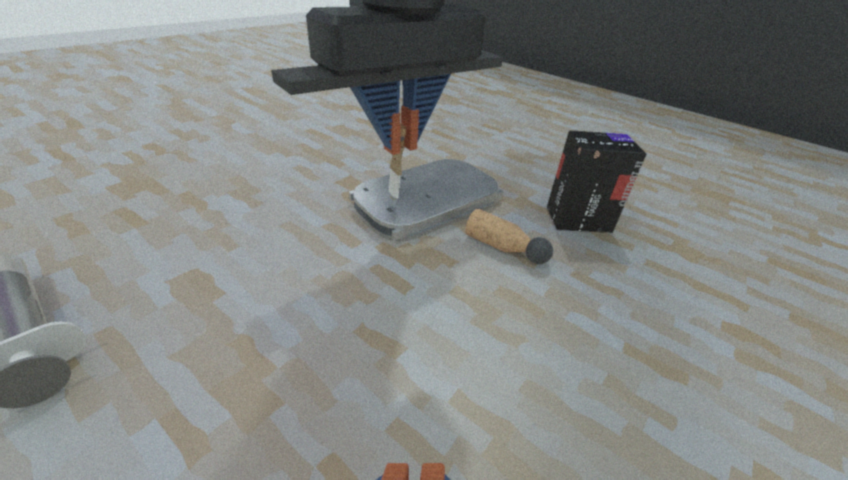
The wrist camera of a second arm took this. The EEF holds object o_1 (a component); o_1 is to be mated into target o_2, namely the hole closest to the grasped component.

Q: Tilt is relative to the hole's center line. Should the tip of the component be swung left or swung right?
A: It should be swung right.
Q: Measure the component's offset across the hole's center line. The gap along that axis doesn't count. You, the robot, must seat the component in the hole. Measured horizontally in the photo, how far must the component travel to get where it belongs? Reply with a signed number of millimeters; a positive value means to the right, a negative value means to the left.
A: -1.8 mm
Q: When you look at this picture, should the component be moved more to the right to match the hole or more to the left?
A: left
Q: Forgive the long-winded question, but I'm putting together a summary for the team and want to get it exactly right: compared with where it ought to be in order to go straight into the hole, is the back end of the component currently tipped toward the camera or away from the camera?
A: Toward
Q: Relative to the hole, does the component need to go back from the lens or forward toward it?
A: Forward toward the lens, 4.7 mm.
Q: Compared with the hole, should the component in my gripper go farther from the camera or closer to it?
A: It should go closer to the camera.
